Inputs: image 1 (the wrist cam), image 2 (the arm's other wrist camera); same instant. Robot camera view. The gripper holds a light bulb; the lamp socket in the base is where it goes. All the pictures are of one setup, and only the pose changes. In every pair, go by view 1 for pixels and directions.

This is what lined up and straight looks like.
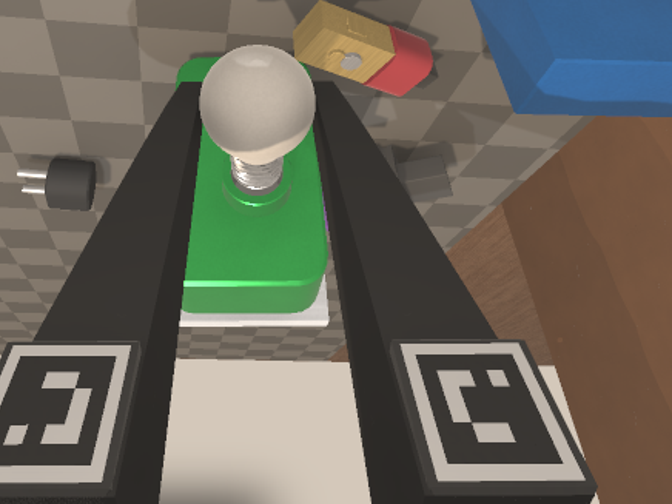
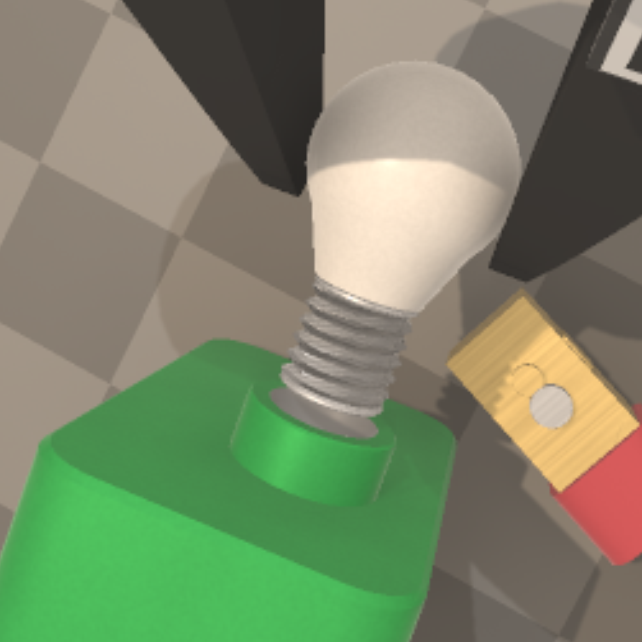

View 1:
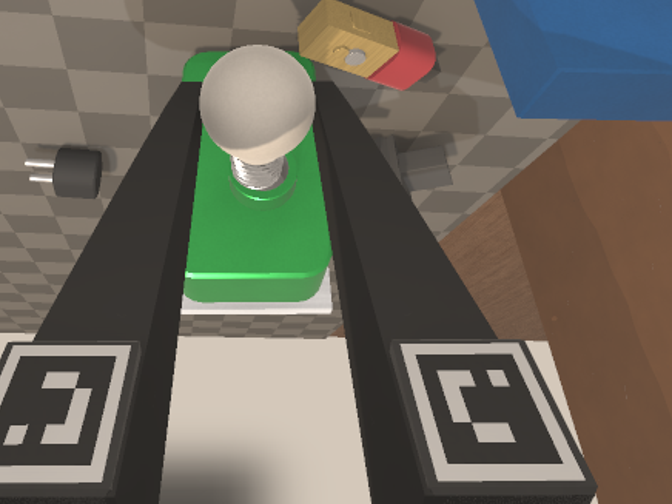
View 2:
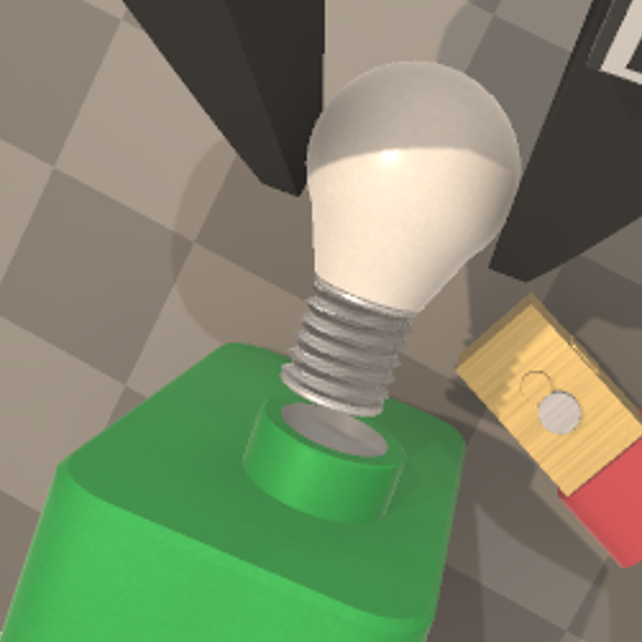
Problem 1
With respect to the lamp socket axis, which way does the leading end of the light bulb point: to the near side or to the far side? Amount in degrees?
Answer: 2.1° to the near side

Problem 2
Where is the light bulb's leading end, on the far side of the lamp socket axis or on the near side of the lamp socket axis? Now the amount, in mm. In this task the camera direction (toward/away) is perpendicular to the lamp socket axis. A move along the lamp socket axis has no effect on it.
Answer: 3.1 mm to the near side
